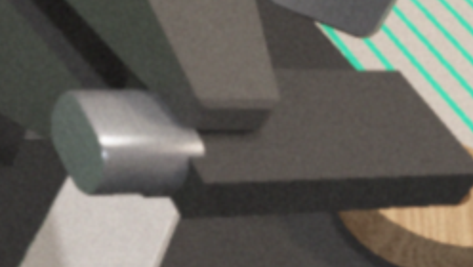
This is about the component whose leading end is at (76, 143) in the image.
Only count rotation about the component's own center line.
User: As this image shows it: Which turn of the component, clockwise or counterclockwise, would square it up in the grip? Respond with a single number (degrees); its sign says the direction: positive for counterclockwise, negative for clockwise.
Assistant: 5

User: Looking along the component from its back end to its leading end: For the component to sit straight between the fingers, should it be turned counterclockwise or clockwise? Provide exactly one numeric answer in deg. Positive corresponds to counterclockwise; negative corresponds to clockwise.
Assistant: -5

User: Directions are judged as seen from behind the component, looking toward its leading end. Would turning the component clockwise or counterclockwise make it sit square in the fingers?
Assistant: Clockwise
